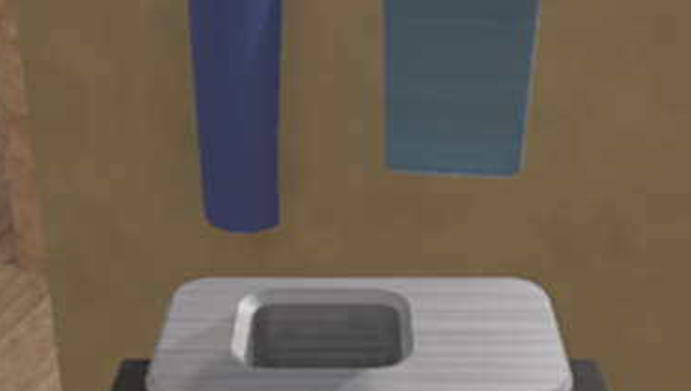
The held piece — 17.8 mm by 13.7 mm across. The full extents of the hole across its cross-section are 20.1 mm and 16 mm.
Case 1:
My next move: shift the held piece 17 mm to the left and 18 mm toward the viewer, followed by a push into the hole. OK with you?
No. Swing the held piece's tail end 9° away from the viewer, pivoting on its tip. Twist it 8° anticlockwise, as seen from its tail end. Then make that move, and slide it straight in.

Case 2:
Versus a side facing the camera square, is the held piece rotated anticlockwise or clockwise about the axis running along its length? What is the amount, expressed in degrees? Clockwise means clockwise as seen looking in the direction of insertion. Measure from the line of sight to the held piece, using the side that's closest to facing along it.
clockwise, 3°
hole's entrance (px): x=323, y=326
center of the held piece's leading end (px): x=454, y=150
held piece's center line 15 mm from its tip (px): x=460, y=41
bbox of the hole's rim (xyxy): [240, 294, 403, 361]
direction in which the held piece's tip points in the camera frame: [0.03, 0.67, 0.74]
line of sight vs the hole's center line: 57°

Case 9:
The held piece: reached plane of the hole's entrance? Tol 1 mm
no
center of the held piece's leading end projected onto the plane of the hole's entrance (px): x=447, y=260
